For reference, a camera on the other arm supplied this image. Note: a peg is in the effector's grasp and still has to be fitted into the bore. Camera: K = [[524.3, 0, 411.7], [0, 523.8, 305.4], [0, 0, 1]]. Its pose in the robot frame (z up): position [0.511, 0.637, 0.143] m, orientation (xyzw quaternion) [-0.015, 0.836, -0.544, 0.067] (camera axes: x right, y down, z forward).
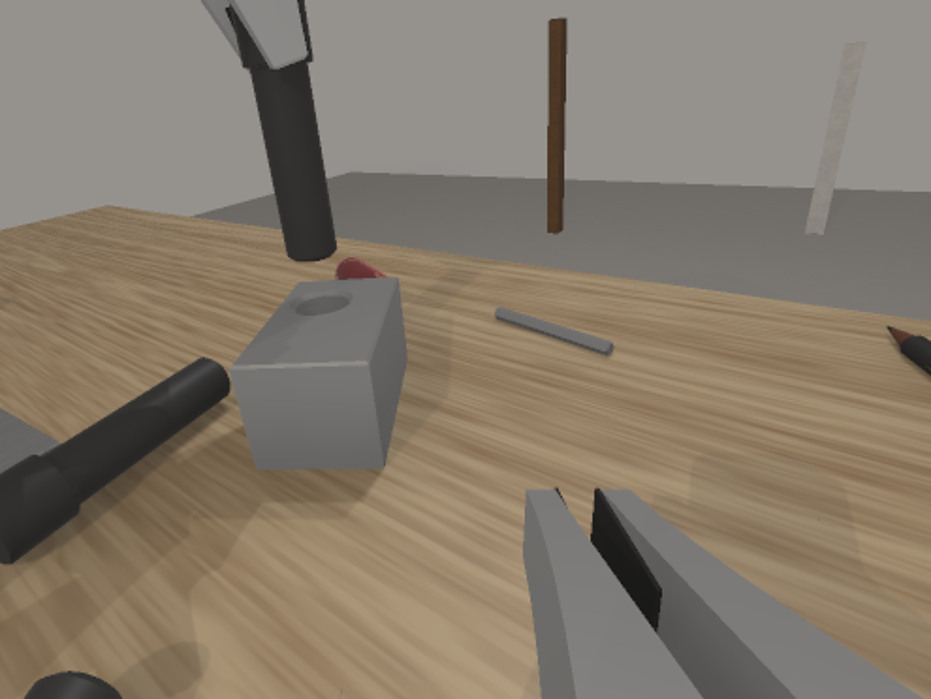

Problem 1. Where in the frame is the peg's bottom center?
x=313, y=255
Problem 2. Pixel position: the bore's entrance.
x=321, y=301
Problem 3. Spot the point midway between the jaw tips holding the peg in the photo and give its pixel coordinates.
x=277, y=67
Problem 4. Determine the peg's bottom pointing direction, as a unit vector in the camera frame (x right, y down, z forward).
[0.10, 0.91, 0.40]
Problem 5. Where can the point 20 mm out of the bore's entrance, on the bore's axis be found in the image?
x=313, y=256
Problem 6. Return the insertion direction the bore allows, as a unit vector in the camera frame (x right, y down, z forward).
[0.10, 0.91, 0.40]
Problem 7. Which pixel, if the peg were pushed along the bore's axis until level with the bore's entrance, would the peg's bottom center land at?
x=320, y=296
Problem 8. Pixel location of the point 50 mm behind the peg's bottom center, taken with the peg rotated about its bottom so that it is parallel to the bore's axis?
x=290, y=130
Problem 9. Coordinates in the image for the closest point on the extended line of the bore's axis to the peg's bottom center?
x=314, y=260
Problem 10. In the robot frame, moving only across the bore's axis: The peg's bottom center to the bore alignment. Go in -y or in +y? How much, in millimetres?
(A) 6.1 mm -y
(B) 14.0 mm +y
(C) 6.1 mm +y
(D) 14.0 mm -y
C
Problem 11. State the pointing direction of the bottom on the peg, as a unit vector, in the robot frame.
[0.00, 0.00, -1.00]
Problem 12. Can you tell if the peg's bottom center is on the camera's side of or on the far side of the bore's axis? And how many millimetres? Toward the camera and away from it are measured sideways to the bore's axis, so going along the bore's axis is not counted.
far side, 6.5 mm
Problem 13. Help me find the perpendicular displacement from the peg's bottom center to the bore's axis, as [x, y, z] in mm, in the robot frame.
[-2.1, 6.1, 0.0]
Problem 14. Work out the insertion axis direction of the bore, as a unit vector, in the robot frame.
[0.00, 0.00, -1.00]
